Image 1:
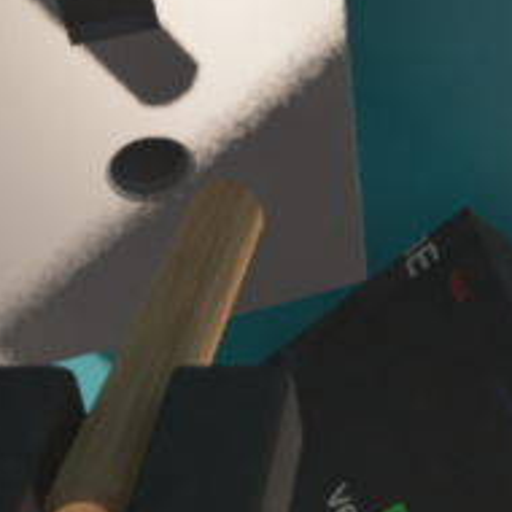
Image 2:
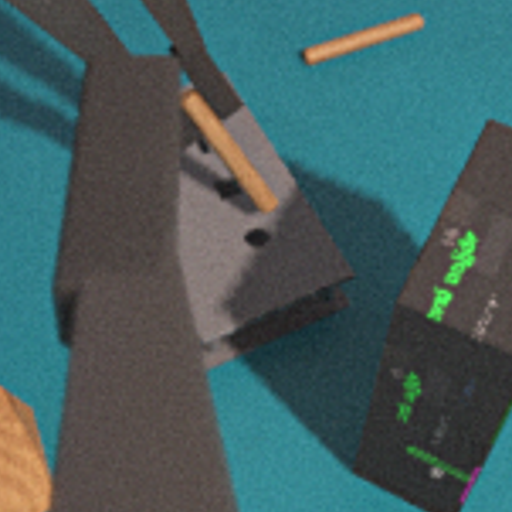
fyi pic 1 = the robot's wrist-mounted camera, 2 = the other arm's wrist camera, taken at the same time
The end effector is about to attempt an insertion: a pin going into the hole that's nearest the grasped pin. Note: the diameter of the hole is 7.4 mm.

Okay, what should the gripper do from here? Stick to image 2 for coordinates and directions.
Swing the pin's tail end 31 degrees to the right and 11 degrees nearer to the camera, pivoting on its tip. Shift the pin 3.5 mm to the left and 4.5 mm nearer to the camera. Then guide it straight in.
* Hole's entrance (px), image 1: (151, 170)
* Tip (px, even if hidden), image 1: (228, 209)
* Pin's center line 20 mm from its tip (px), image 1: (182, 317)
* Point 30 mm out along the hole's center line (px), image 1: (237, 422)
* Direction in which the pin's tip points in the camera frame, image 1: [0.00, -0.59, 0.81]
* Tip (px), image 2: (269, 206)
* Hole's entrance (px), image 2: (256, 235)
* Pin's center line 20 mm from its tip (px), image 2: (236, 162)
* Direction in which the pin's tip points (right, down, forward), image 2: [0.51, 0.67, 0.54]
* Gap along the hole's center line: 9.1 mm
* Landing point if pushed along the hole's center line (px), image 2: (268, 223)
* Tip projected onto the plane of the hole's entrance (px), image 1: (202, 139)
